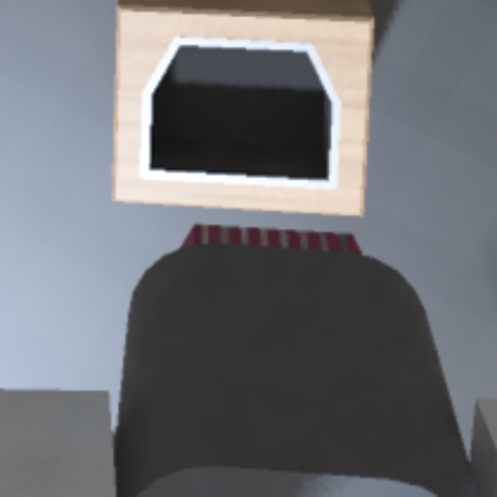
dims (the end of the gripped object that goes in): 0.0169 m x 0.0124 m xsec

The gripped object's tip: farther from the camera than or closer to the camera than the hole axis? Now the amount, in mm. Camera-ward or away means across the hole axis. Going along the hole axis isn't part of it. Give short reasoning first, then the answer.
Tip at (269, 305), hole at (240, 112)
Gap along the axis ≈ 33.5 mm
Pushed straight in, it lands at (254, 141)
Its miss has a component of 29.5 px farther from the camera
Scale that way ≈ 9.95 px/mm
Offset = 29.5 / 9.95 = 3.0 mm
So: farther, 3.0 mm

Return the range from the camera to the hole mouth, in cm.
15.8 cm

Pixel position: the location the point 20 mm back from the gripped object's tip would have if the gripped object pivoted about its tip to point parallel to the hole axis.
(283, 453)

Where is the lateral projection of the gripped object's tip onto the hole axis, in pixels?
(251, 268)
